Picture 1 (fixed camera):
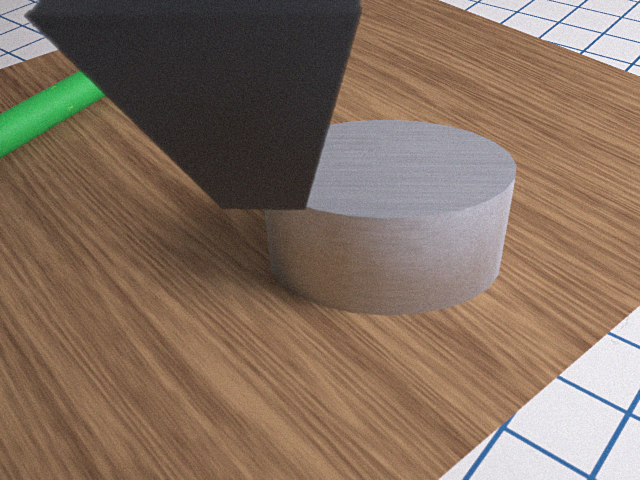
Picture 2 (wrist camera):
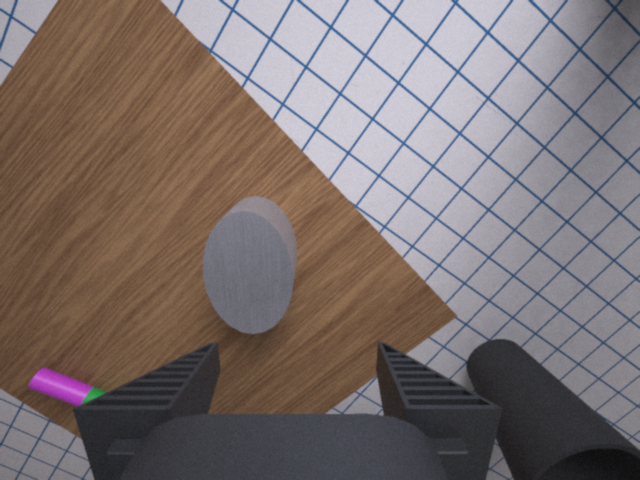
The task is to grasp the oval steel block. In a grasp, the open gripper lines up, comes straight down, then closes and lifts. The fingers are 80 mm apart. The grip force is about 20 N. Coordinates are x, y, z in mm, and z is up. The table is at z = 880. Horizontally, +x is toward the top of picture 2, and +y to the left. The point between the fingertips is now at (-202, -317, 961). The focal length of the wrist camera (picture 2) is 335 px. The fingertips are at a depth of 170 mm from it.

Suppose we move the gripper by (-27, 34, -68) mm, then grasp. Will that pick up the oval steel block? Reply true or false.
false

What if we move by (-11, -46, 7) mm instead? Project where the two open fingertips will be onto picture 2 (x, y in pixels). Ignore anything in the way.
(309, 383) and (469, 383)

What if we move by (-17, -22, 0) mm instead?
(263, 383) and (416, 383)
